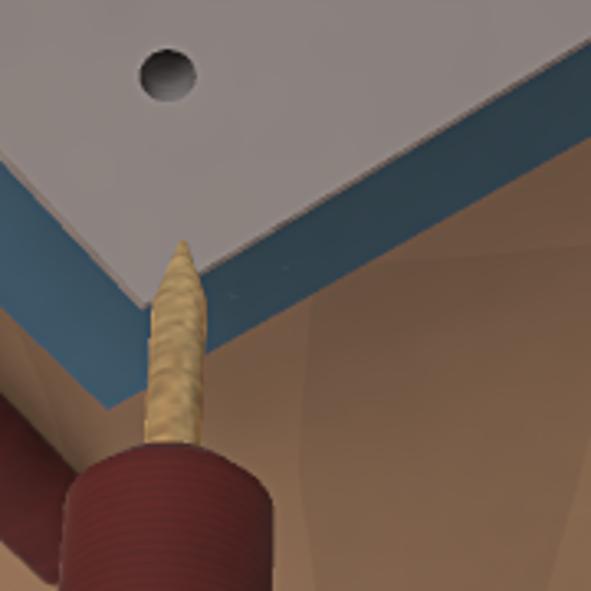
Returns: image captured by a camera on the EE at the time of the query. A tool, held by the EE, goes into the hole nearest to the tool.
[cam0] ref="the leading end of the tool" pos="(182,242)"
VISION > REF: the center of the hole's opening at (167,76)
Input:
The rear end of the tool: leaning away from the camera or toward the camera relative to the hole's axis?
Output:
Away
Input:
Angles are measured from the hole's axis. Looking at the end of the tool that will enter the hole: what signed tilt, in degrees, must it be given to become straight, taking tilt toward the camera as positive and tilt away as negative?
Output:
-7.6°
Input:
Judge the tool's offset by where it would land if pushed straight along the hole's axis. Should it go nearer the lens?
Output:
Yes
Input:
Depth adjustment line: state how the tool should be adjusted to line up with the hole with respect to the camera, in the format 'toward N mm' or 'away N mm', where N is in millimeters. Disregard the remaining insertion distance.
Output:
toward 3.5 mm
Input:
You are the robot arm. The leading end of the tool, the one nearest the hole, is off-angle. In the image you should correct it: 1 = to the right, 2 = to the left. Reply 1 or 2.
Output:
2
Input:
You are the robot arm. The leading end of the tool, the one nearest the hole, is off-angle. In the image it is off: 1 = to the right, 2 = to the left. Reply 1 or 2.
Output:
1
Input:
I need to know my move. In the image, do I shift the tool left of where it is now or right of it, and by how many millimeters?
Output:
Left of it, 0.9 mm
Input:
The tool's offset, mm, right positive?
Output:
0.9 mm
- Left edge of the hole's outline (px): (139,76)
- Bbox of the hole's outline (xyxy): [139, 49, 196, 102]
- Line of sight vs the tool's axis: 45.8°
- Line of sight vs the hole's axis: 33.0°
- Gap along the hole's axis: 12.3 mm
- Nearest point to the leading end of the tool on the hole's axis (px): (168,195)
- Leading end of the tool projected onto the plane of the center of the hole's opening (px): (181,123)
